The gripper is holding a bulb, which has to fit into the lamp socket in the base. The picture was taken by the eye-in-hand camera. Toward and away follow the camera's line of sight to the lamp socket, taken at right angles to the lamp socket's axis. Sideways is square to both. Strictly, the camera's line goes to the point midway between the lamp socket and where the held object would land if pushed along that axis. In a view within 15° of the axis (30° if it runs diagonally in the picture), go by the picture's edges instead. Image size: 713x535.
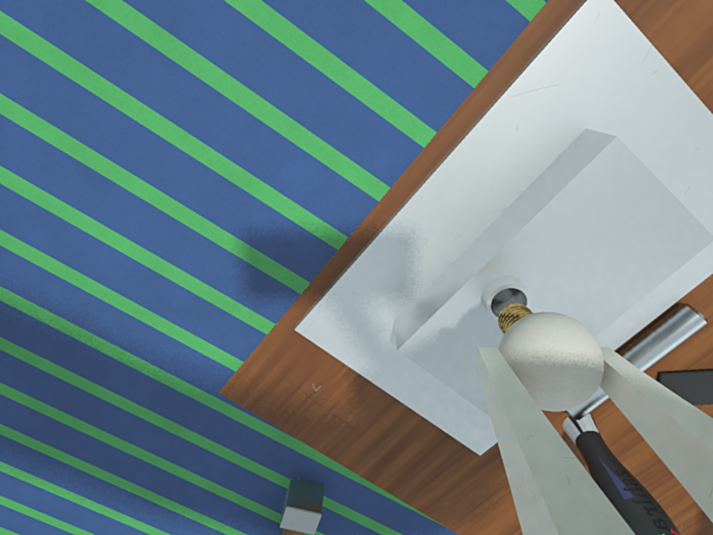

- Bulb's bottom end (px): (514, 319)
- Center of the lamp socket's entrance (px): (509, 304)
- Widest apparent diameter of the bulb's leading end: 35 px
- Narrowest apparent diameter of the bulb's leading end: 30 px
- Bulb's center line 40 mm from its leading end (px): (568, 385)
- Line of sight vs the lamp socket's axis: 33°
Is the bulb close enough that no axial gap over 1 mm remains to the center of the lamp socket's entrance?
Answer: No
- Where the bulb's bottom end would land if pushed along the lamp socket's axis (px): (505, 304)
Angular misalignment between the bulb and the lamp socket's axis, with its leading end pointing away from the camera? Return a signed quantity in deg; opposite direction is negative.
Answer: 5
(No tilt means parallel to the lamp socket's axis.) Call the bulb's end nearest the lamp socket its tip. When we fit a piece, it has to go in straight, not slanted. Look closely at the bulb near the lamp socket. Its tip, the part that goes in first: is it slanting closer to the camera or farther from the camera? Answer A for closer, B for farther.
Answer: B
